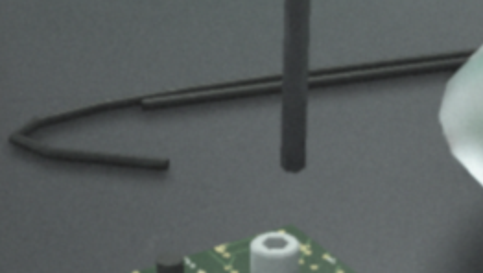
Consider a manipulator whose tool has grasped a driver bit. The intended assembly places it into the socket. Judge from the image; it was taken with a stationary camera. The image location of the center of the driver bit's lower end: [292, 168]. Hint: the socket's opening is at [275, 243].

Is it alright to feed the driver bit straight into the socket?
No. Twist the driver bit 7° counterclockwise, as seen from its upper end. Shift the driver bit 2.6 mm left and 1.8 mm toward the camera. Then push it straight in.

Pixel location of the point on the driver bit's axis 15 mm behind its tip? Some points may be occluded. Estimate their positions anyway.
[295, 78]

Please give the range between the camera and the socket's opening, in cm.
29.2 cm

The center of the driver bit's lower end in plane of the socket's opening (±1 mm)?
No

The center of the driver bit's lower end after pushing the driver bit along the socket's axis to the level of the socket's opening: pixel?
[292, 237]

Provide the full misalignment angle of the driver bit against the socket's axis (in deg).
2°
